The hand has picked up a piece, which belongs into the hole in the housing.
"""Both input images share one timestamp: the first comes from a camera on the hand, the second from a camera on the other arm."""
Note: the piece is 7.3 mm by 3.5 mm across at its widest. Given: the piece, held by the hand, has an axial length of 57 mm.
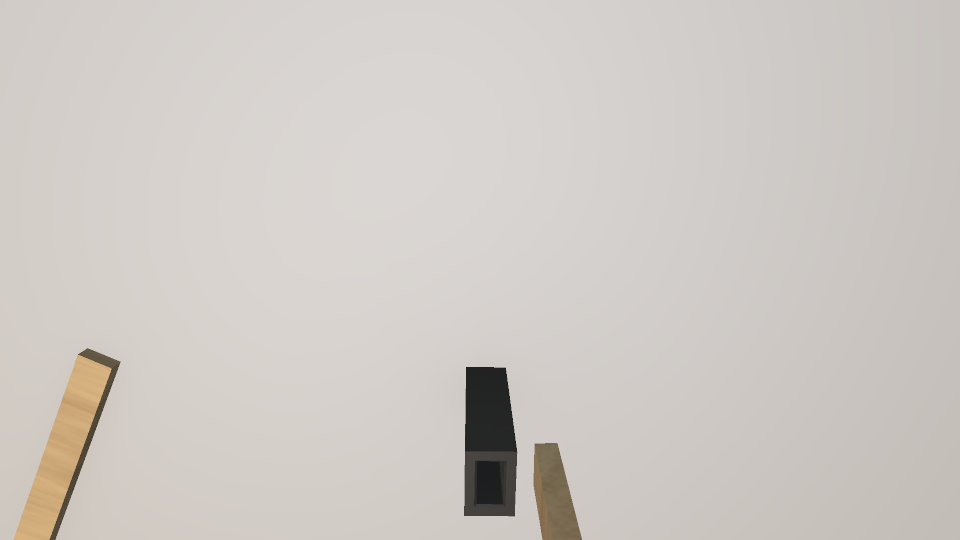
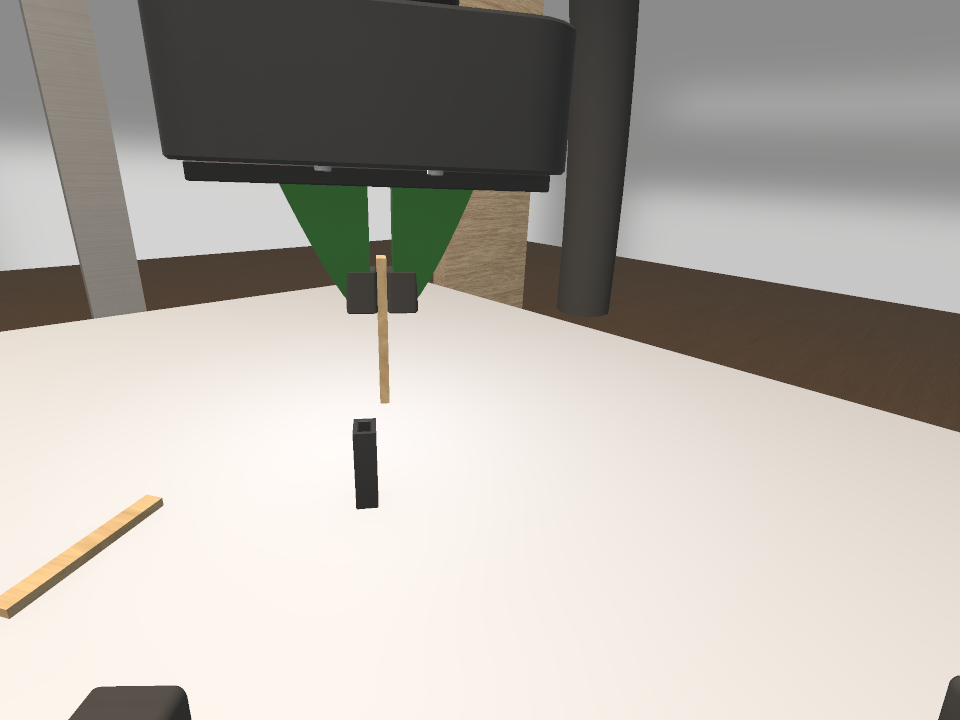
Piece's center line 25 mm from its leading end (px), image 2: (383, 340)
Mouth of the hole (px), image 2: (364, 425)
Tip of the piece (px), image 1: (545, 464)
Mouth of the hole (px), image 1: (490, 484)
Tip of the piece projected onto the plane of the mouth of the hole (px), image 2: (385, 415)
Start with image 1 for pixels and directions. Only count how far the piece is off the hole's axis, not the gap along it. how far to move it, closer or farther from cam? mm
farther, 7.1 mm
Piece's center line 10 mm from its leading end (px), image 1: (553, 504)
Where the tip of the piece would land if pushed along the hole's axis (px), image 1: (540, 440)
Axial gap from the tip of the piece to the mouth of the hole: 7.0 mm
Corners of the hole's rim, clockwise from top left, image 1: (477, 462), (504, 462), (503, 505), (476, 505)
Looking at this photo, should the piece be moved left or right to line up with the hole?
It should be moved left.
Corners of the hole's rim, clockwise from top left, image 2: (358, 421), (370, 420), (370, 430), (358, 431)
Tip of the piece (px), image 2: (384, 399)
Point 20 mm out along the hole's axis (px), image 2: (362, 378)
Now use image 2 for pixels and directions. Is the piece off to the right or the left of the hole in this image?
The right
